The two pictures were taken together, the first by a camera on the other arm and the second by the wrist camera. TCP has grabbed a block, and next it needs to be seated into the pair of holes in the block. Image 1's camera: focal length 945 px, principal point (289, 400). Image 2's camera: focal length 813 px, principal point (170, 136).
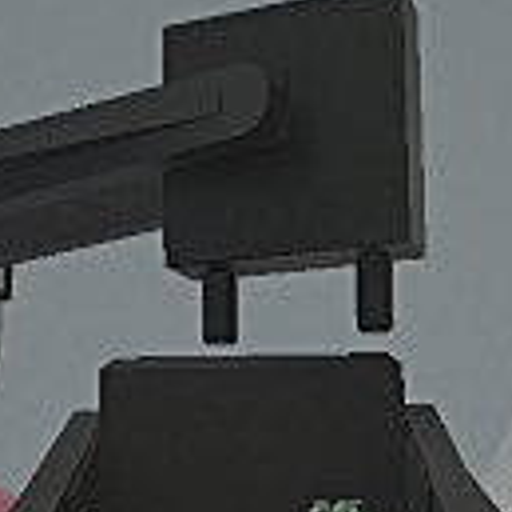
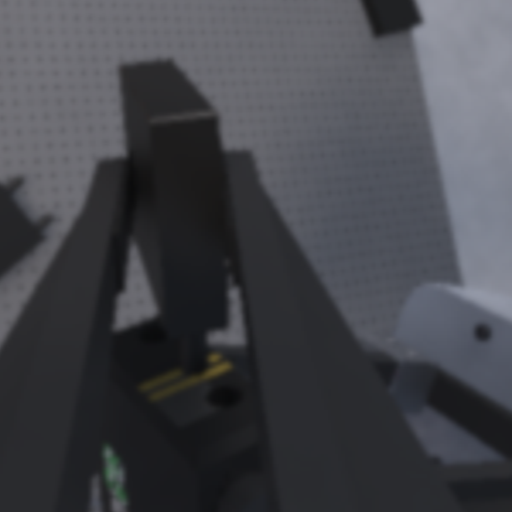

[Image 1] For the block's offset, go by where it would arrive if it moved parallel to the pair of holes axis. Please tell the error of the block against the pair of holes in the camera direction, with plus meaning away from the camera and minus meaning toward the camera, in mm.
-2 mm
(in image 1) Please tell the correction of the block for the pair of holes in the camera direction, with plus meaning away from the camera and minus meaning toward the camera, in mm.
+2 mm
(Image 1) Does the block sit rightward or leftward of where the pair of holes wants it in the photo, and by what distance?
Rightward, 5 mm
